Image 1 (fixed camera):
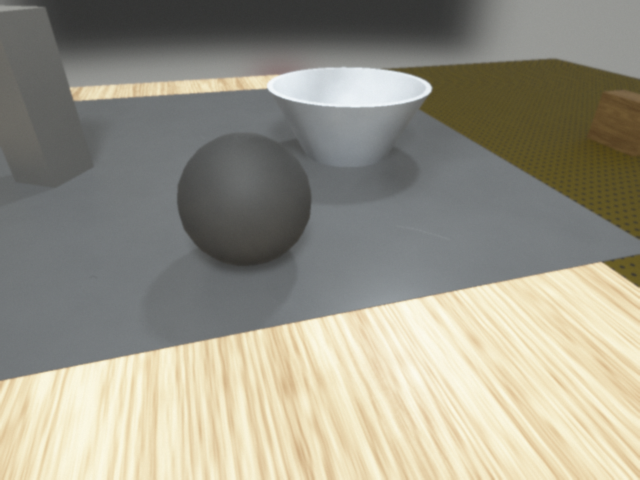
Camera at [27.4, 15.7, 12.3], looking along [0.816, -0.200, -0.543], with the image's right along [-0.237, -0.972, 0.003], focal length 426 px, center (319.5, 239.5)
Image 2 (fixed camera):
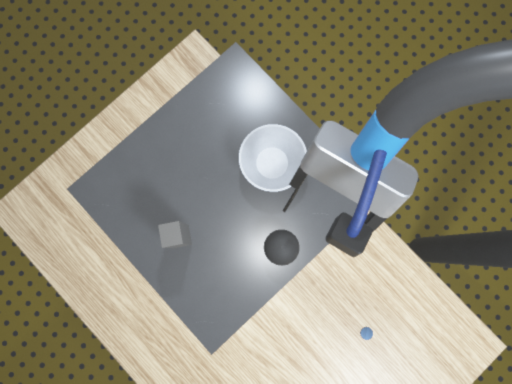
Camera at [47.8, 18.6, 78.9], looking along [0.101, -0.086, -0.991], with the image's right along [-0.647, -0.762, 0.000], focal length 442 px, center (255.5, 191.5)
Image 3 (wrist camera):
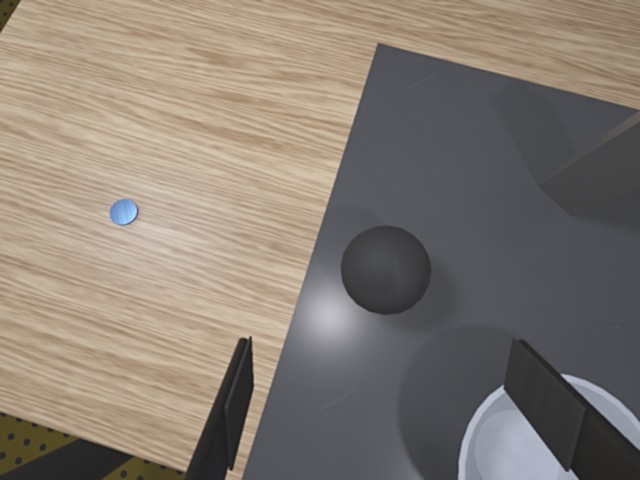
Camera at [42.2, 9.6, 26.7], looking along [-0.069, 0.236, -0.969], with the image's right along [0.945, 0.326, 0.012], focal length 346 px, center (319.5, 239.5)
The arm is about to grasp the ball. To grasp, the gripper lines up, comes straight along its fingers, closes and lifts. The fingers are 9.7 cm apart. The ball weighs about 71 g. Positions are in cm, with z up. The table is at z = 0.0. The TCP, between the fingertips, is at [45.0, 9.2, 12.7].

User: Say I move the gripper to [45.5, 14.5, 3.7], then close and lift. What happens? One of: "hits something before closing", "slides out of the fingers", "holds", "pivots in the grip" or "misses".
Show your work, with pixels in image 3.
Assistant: Open fingertips: [313, 273] and [458, 274]
Their height above the table: 3.7 cm
Way in: clear.
The fingers overlap it by 2.2 cm from their tips.
Width at the pads: 5.7 cm
Once gripped, the pads press on it about 15° from head-on.
Weight: about 71 g
Center of mass: [384, 269]
The pads can hold that.
Answer: holds

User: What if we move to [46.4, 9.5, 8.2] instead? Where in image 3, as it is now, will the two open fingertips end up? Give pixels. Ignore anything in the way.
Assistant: [296, 357] and [487, 358]

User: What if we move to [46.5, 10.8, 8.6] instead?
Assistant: [307, 333] and [498, 335]
